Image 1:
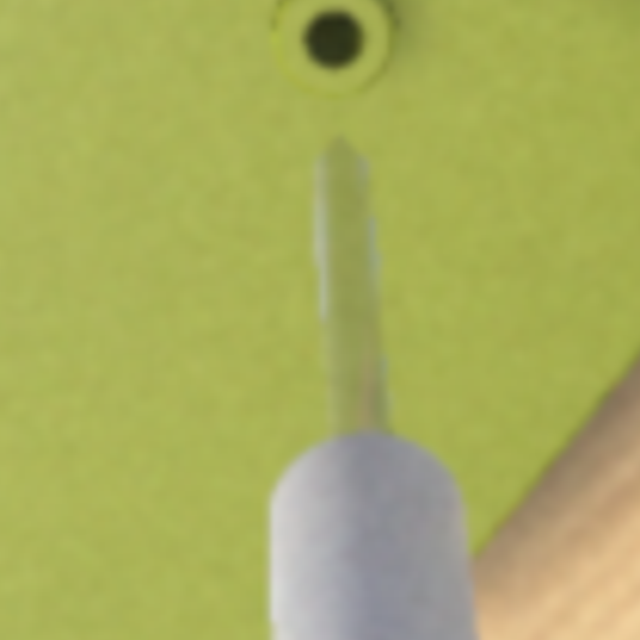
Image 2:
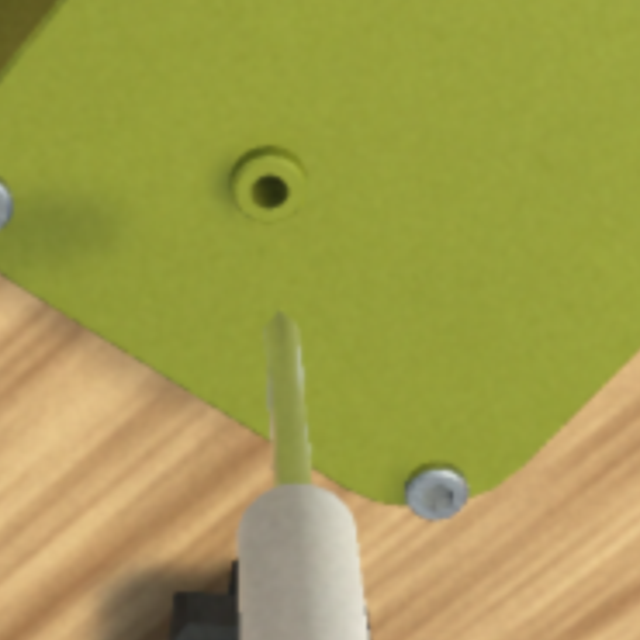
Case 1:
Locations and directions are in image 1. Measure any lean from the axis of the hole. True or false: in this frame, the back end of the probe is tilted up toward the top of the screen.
False
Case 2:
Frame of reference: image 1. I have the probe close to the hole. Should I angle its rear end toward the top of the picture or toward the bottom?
Top
